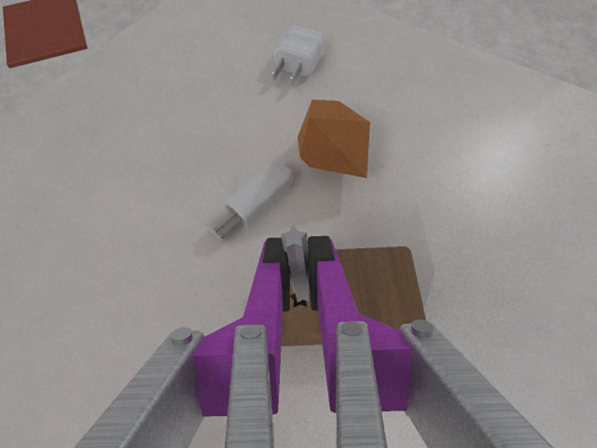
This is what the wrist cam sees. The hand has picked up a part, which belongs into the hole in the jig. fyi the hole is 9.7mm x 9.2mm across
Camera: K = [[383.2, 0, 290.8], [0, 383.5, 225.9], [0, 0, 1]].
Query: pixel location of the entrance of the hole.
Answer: (299, 298)
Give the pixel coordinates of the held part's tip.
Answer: (303, 294)
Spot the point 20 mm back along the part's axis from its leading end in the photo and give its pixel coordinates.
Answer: (300, 275)
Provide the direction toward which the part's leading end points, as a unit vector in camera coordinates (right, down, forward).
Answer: [0.08, 0.50, 0.86]
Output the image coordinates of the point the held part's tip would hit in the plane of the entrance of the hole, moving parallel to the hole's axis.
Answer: (302, 301)
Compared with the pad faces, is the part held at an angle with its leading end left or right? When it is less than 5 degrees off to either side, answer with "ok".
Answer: ok
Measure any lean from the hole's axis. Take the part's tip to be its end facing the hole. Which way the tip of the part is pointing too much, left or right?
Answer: It points too much to the right.
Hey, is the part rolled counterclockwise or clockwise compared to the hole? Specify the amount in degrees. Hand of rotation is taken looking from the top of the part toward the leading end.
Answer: 1 degree clockwise
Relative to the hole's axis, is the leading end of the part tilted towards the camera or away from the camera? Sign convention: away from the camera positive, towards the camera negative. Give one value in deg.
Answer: -1
